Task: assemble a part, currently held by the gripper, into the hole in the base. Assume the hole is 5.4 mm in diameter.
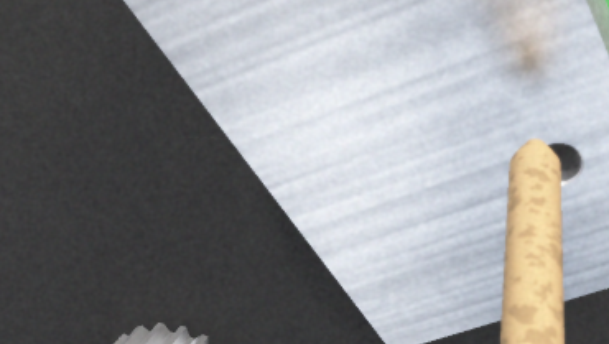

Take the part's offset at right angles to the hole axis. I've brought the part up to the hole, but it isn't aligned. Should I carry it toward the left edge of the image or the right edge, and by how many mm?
The right edge, 2 mm
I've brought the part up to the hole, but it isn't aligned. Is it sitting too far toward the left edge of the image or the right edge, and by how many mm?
The left edge, 2 mm
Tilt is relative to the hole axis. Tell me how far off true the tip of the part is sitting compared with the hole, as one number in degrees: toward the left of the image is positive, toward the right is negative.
-2°
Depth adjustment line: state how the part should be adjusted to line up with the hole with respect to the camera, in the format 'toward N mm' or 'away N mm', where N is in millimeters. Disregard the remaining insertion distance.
away 7 mm
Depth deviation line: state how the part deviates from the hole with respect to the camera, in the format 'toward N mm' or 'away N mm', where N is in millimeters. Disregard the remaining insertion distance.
toward 7 mm
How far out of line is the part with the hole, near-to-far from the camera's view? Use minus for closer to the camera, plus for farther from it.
-7 mm
